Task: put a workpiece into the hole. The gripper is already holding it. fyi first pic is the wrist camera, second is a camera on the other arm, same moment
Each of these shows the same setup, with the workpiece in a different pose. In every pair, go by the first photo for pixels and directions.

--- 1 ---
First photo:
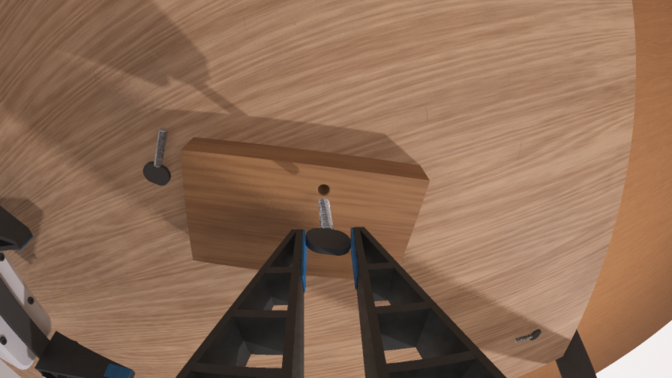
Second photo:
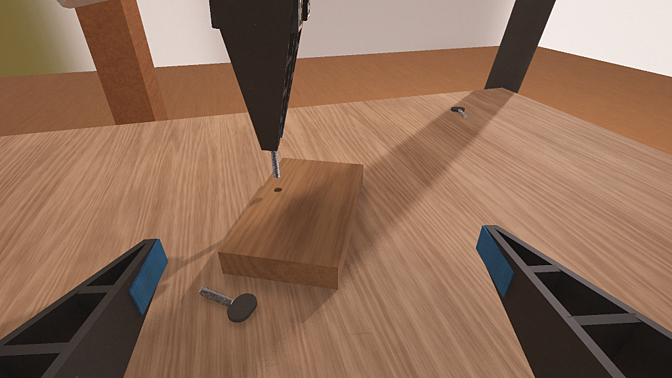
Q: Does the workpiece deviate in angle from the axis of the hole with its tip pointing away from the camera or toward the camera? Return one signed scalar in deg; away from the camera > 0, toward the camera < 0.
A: 0

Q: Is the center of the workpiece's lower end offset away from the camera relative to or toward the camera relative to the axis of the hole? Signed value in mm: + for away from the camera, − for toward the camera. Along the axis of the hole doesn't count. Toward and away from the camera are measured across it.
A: 0.2

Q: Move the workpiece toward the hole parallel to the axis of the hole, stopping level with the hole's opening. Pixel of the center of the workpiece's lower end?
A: (323, 190)

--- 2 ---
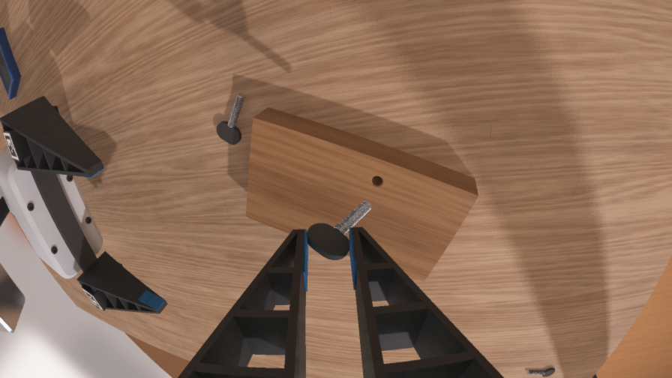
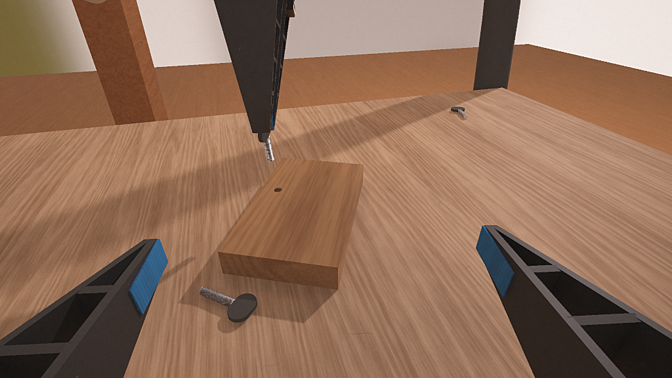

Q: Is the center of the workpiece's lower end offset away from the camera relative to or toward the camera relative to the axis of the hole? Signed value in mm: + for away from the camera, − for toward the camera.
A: -1.9

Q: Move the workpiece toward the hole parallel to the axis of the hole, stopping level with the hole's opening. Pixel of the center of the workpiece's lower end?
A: (375, 176)
